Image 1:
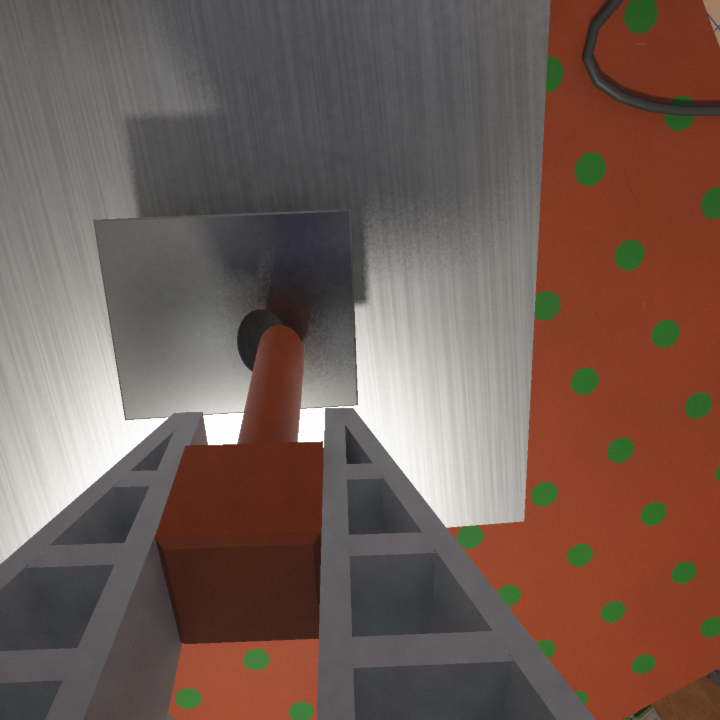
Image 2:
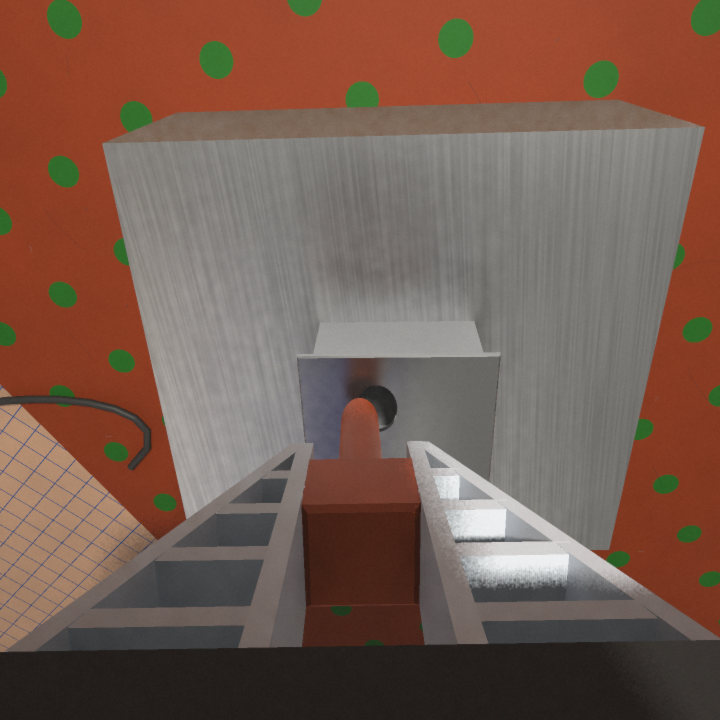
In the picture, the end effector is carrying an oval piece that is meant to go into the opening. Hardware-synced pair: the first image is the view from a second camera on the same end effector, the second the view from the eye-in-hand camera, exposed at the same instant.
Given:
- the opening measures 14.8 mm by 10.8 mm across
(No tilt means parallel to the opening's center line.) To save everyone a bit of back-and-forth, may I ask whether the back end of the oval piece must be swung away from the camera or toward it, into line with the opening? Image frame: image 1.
Toward
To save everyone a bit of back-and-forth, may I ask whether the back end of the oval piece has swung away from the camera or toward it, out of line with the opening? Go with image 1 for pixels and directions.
Away
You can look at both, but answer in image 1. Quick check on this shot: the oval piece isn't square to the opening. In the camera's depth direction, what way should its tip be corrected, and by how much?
Away from the camera, 13°
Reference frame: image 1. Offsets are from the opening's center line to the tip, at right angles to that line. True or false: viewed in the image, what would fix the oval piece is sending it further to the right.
False
